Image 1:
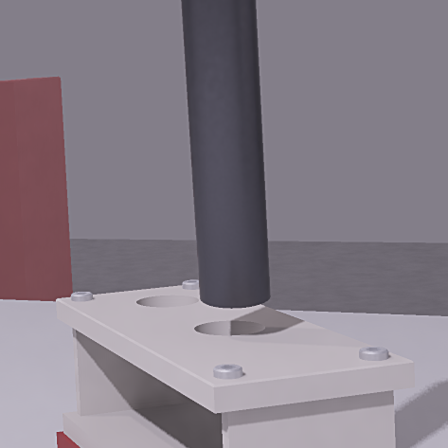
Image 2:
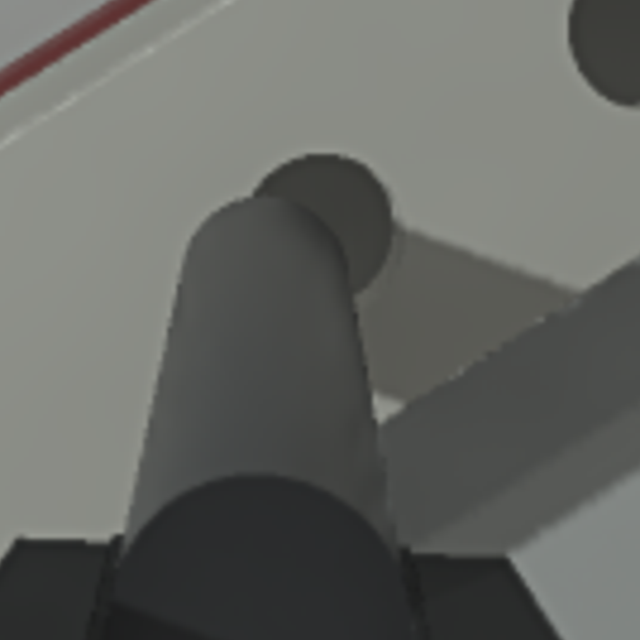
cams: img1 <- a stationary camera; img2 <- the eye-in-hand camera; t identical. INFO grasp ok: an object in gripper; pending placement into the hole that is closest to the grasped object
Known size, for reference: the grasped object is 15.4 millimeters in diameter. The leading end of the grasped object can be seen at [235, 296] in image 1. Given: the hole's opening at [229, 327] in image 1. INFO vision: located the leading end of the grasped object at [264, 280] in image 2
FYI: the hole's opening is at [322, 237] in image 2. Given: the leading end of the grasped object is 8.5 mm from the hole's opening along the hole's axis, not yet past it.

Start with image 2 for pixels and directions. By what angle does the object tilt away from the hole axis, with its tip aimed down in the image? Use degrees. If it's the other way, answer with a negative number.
0
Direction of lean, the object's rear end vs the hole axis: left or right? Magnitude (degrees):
8° left
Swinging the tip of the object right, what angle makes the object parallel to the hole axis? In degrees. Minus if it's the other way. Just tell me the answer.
-8
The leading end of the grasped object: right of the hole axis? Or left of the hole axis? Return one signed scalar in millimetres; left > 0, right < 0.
6.7
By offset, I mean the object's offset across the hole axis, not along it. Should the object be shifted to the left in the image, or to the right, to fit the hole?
It should be shifted to the right.
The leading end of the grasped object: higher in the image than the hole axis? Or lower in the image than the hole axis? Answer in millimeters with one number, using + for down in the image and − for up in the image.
2.4
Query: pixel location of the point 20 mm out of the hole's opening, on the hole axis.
[361, 275]
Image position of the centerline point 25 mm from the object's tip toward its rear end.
[263, 341]
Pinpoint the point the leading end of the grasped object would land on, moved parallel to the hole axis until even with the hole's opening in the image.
[252, 263]
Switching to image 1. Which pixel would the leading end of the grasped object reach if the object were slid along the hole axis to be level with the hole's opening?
[236, 334]
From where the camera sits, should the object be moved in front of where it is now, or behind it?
behind
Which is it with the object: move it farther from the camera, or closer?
Move it farther from the camera, 7.0 mm.
